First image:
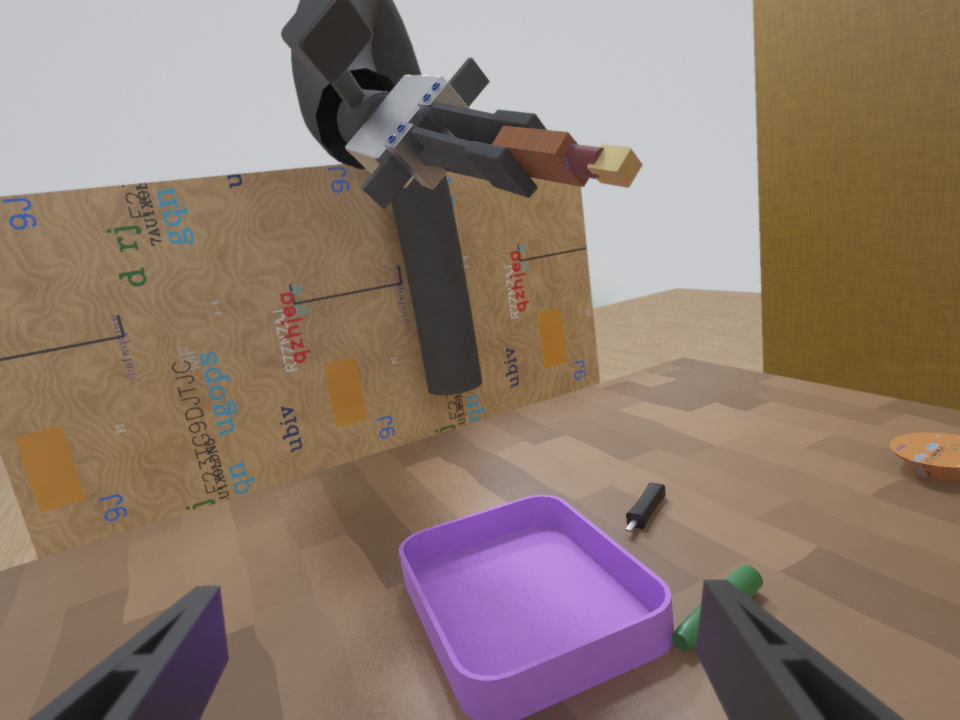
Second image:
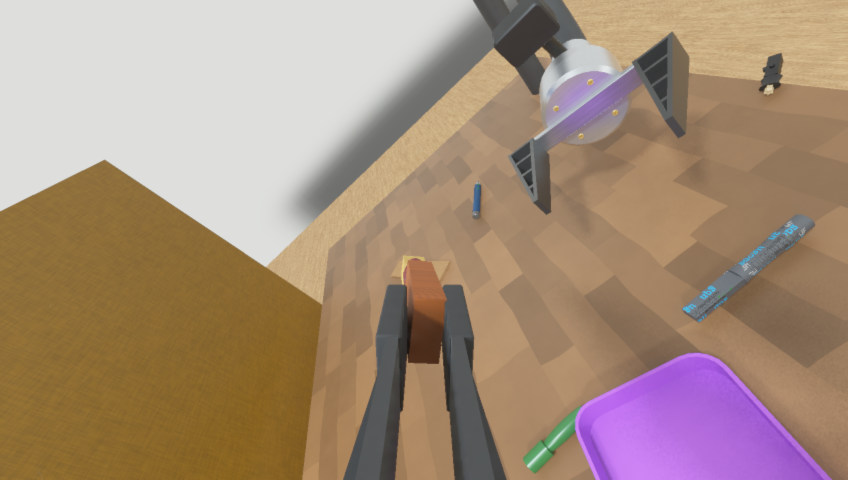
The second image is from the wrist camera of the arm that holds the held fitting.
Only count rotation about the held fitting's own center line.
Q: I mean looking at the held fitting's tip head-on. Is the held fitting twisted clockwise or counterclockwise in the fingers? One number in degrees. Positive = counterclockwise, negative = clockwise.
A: +6.0
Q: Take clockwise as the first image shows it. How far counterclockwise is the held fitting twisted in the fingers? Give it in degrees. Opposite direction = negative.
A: +6.0
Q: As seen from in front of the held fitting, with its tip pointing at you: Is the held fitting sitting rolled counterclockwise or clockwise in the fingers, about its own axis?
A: Counterclockwise
